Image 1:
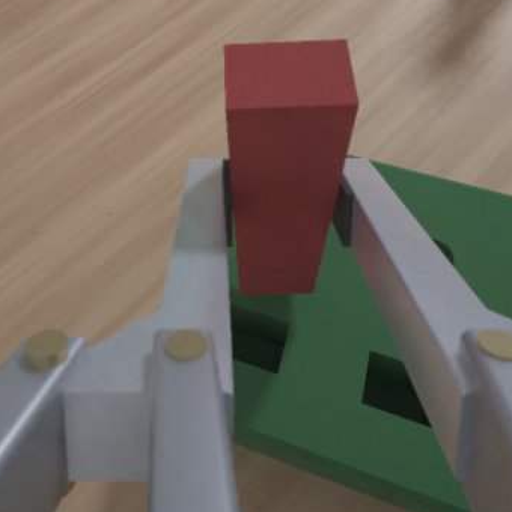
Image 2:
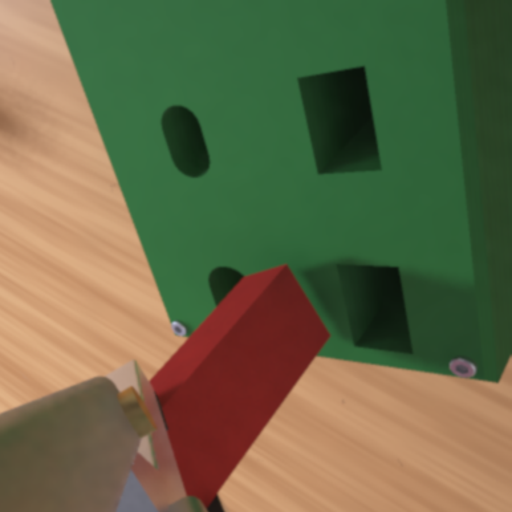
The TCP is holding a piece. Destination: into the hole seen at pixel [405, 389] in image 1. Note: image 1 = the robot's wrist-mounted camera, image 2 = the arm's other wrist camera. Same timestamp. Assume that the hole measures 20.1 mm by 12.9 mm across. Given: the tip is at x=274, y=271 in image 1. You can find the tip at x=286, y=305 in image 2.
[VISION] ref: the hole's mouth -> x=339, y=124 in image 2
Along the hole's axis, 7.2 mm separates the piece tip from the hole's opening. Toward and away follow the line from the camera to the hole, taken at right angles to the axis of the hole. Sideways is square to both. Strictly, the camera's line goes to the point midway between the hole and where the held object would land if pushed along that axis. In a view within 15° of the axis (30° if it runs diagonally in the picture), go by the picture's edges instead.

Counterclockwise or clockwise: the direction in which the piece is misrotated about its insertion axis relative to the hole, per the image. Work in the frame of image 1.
counterclockwise

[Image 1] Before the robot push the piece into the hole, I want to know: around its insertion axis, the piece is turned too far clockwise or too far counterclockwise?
Too far counterclockwise
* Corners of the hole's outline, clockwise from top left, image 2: x=297, y=77, x=364, y=65, x=382, y=170, x=317, y=174
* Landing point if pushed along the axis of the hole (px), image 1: x=274, y=279
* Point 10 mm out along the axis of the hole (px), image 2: x=316, y=147
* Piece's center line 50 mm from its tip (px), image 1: x=280, y=190
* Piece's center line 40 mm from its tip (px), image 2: x=193, y=420

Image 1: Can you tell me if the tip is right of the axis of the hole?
No

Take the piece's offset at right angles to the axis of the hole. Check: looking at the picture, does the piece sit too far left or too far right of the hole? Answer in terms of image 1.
Too far left
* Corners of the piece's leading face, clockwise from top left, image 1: x=238, y=249, x=308, y=247, x=313, y=293, x=239, y=295

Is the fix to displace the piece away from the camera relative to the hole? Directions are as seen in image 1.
No
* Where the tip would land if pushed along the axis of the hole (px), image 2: x=300, y=288
